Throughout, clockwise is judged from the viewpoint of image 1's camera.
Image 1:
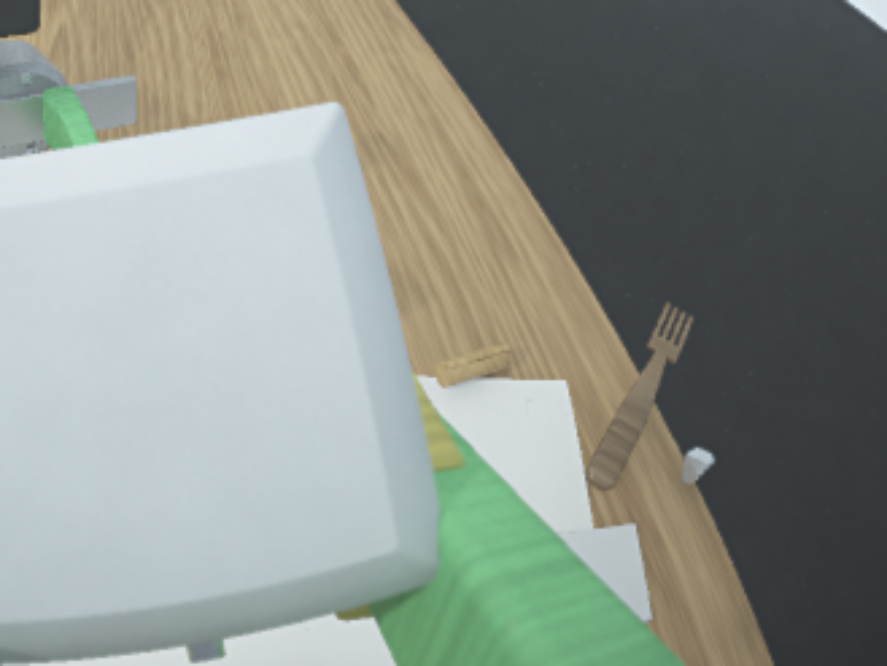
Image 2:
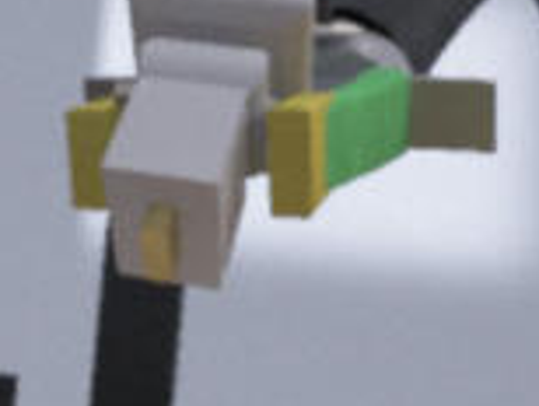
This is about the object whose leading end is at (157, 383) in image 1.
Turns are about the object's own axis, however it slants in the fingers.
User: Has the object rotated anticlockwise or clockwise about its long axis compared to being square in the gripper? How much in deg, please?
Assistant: anticlockwise, 10 degrees

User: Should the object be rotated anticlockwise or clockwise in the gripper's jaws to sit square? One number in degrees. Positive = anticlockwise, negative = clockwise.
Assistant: -10
